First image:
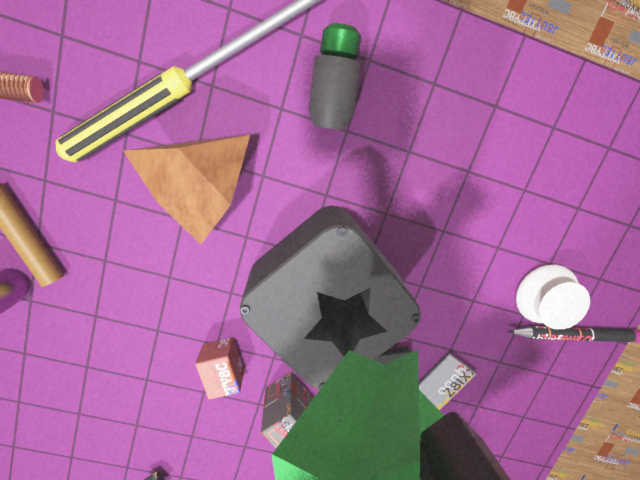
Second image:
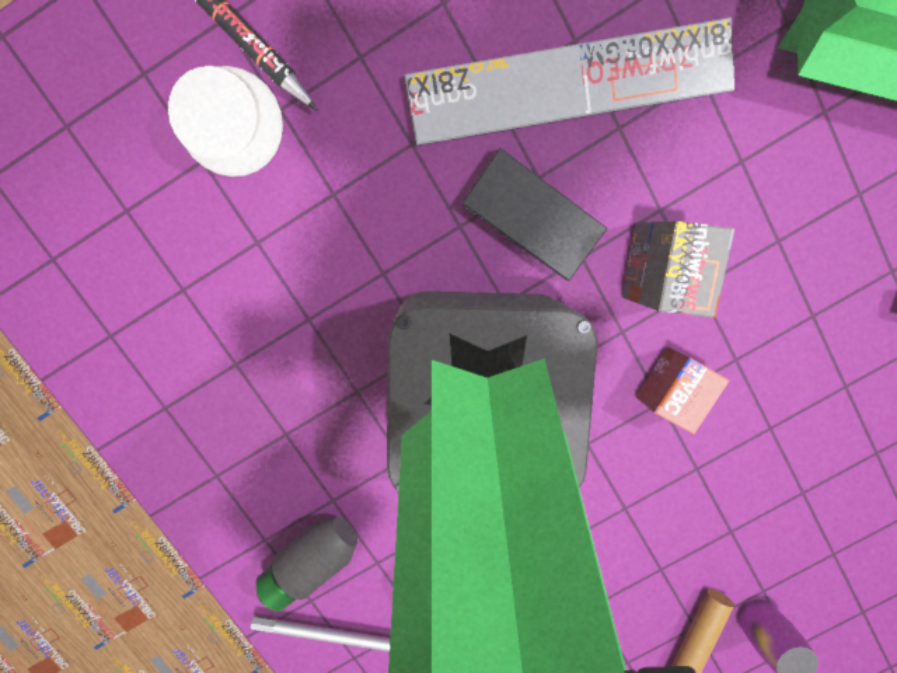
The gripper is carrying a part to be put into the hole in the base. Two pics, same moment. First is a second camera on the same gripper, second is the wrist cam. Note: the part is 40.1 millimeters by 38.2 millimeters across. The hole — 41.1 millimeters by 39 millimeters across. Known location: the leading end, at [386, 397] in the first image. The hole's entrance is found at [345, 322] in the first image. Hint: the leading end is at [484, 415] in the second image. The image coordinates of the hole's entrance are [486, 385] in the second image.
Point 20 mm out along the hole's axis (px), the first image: [350, 345]
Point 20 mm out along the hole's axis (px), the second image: [492, 404]
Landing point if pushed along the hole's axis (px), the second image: [471, 363]
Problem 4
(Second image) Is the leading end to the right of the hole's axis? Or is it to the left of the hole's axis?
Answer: Left
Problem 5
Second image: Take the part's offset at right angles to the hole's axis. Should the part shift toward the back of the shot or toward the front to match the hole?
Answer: Toward the back
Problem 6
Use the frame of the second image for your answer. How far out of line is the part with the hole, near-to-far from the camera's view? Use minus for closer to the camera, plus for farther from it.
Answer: -9 mm
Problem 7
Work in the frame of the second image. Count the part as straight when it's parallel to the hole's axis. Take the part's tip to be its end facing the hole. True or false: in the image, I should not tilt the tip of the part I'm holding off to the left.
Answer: False
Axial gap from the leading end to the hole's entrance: 0.052 m
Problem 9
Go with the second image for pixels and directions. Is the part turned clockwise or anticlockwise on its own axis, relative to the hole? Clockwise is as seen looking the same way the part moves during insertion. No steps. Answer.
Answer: Anticlockwise
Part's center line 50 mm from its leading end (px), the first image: [371, 467]
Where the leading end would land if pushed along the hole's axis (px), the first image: [363, 326]
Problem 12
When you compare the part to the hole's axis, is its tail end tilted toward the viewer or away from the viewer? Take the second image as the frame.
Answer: Away
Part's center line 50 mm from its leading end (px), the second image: [507, 626]
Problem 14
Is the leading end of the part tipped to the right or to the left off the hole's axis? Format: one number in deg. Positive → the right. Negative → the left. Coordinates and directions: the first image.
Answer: 11
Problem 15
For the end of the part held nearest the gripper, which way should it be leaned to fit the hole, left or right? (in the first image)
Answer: right
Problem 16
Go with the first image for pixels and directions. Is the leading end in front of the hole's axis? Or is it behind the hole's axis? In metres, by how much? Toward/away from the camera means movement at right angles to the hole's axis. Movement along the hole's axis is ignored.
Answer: Behind, 0.005 m
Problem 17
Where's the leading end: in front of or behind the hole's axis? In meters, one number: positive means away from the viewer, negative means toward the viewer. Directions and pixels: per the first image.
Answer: 0.005
